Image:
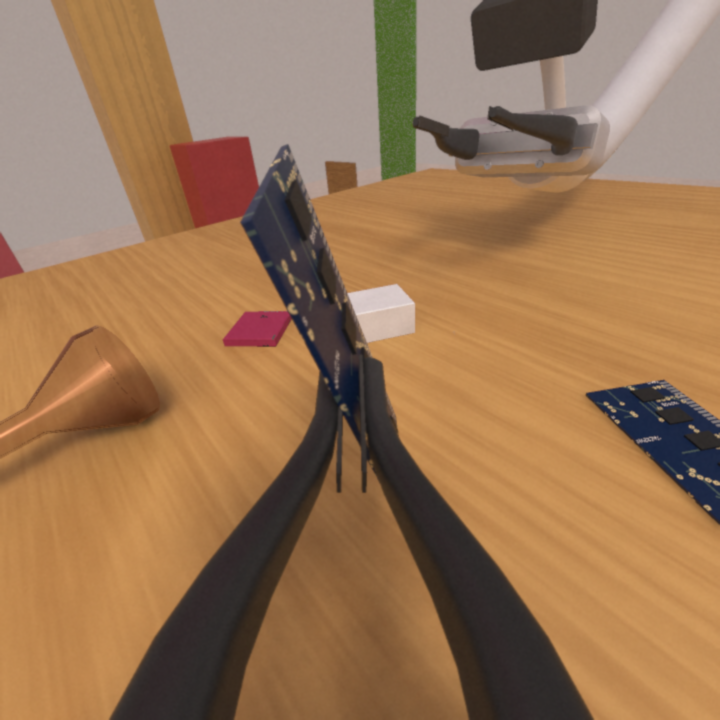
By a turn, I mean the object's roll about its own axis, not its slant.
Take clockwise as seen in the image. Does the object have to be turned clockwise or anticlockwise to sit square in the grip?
Clockwise
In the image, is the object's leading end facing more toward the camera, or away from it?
Away
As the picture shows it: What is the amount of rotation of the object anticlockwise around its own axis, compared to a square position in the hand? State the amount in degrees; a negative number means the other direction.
19
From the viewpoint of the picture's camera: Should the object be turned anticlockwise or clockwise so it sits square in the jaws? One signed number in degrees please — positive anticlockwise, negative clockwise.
-19
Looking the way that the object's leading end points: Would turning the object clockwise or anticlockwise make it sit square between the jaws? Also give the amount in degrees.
Clockwise, 19 deg
